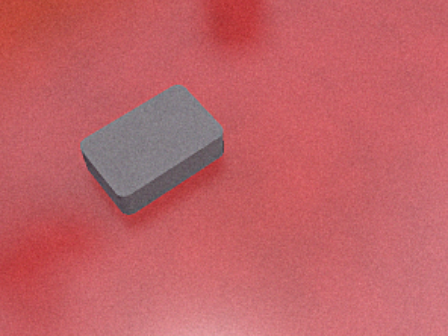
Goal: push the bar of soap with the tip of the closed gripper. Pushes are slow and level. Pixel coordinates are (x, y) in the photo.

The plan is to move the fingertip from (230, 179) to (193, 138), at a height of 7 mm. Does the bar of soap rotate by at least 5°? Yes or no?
Yes
